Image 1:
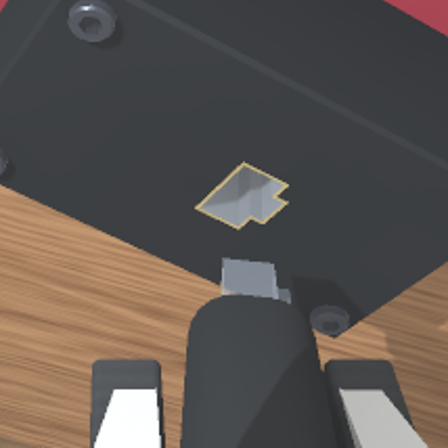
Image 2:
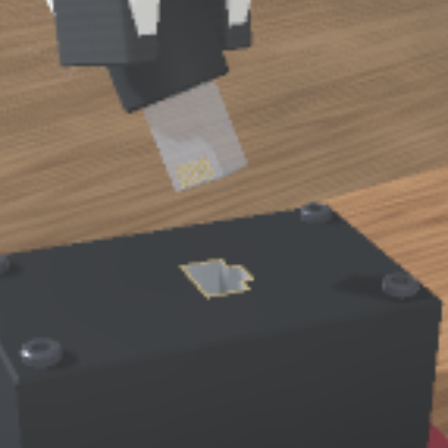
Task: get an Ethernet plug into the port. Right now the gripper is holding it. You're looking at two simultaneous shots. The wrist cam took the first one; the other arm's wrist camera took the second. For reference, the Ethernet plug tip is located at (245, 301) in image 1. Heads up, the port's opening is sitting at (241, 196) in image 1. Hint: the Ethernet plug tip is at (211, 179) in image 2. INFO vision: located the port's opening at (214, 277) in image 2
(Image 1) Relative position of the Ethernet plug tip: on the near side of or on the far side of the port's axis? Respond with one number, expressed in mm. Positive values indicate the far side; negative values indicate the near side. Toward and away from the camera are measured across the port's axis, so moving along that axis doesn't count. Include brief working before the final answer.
Image 1: tip at (245, 301), port at (241, 196)
Image 2: tip at (211, 179), port at (214, 277)
Let g be the gap along the axis, d the offset away from image 1's camera, and s the offset to the right in image 1
s ≈ 0.6 mm
In image 1 it looks 13.3 mm out along the axis: 0.77 g + 0.63 d = 13.3
In image 2 it looks 16.6 mm out along the axis: 0.9 g - 0.25 d + 0.37 s = 16.6
Solving: g = 18.0 mm, d = -0.8 mm
Answer: -0.8
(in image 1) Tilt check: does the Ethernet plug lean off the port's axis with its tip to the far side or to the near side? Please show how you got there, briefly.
If it were straight, the Ethernet plug would be seen about 57° from end-on
It's seen about 29° from end-on
Its back end leans 57 - 29 = 28° to the near side, so its tip points to the far side
Answer: Far side
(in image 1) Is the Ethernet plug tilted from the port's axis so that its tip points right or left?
Left
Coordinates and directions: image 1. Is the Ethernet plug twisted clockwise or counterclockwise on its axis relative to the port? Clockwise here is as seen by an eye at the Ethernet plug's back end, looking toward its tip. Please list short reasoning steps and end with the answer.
Across its tip, its midline runs from (211, 297) to (278, 305)
Matched to the port, that would run from (217, 282) to (273, 320)
So it's rolled about 30° counterclockwise
Answer: Counterclockwise
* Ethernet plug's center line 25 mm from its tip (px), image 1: (252, 426)
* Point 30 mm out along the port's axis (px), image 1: (239, 395)
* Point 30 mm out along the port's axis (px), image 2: (214, 111)
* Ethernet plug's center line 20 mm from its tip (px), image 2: (166, 64)
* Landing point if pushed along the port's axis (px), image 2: (211, 275)
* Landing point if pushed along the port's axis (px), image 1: (245, 192)
